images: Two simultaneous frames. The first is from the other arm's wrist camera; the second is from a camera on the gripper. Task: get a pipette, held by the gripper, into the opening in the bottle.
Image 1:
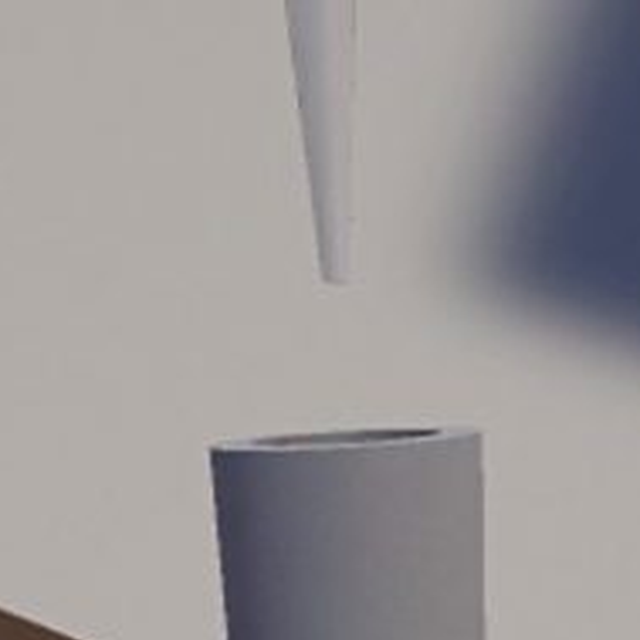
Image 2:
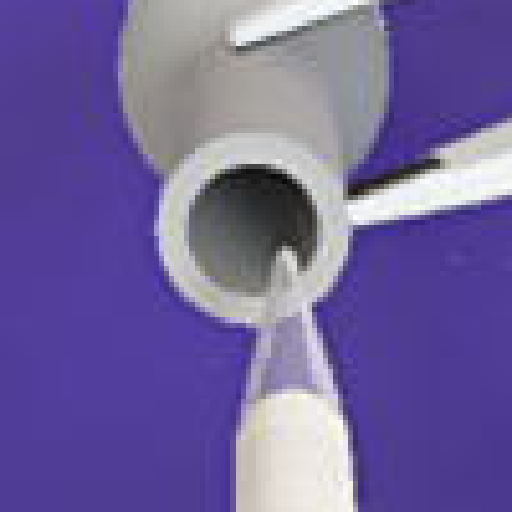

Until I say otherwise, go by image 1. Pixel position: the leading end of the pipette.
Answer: (335, 282)
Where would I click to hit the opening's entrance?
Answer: (345, 437)
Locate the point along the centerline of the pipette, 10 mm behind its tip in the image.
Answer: (326, 122)
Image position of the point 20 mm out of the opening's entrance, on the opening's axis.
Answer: (329, 145)
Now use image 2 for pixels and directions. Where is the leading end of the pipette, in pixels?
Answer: (285, 257)
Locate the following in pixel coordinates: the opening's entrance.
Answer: (253, 231)
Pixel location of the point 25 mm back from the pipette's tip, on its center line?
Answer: (288, 349)
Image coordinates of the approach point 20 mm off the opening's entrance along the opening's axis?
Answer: (253, 296)
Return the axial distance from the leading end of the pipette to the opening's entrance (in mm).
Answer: 11
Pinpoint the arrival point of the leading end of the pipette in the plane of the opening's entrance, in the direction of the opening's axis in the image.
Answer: (284, 224)
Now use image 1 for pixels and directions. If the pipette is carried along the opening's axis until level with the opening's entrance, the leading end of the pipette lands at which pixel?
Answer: (343, 440)
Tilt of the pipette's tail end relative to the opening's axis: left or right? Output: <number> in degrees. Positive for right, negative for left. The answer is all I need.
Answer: 0
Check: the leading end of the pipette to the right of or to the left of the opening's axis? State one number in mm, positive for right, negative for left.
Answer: 0
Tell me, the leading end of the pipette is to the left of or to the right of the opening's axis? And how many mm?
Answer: 0 mm
